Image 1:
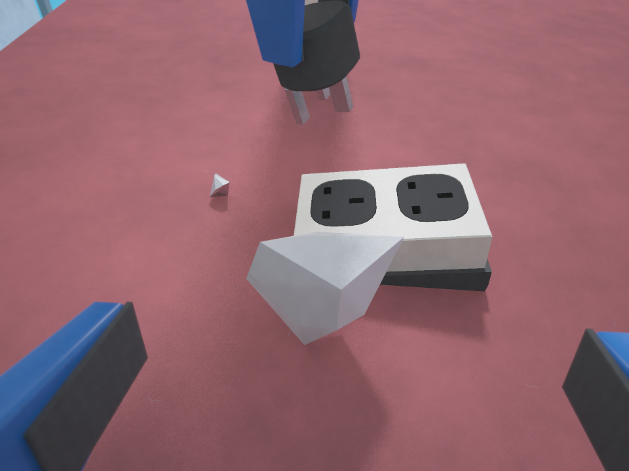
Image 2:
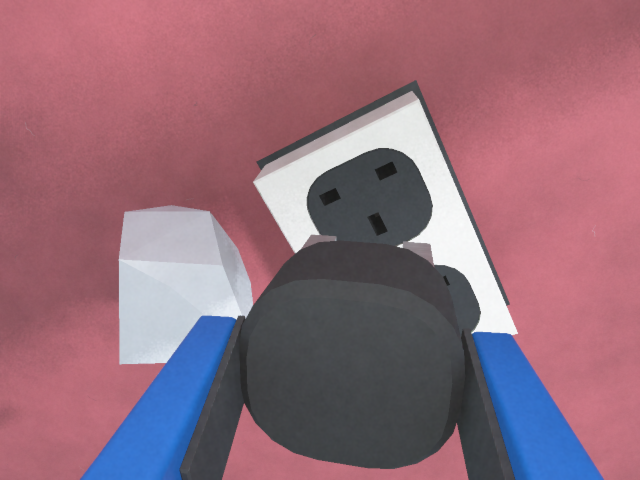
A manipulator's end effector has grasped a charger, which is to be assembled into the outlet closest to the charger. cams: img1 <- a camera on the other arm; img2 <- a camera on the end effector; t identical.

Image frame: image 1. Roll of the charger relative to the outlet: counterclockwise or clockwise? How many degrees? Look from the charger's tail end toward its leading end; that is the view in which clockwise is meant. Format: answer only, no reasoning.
clockwise, 27.9°
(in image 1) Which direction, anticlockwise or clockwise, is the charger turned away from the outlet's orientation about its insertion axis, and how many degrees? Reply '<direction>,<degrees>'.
clockwise,27.9
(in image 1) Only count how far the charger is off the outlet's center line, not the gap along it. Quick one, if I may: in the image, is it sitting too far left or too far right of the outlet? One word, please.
left
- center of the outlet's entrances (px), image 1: [343, 201]
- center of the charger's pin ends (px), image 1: [331, 109]
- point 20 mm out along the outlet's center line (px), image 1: [340, 172]
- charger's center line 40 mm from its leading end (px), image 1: [307, 24]
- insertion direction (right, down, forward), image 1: [0.12, 0.72, 0.68]
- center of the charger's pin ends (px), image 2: [367, 282]
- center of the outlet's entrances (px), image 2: [368, 206]
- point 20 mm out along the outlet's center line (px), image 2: [369, 228]
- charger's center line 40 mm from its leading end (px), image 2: [346, 376]
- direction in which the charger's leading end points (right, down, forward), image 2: [0.19, -0.28, 0.94]
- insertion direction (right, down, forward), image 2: [0.10, -0.41, 0.91]
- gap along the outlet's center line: 0.0573 m
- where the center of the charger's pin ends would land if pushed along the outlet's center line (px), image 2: [366, 203]
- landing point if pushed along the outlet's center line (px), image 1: [340, 201]
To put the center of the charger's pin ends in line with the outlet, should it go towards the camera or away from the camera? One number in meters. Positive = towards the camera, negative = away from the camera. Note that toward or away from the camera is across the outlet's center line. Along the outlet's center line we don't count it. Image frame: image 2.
-0.0015
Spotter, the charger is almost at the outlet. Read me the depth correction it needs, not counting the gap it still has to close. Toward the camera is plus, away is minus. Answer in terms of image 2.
-1.5 mm
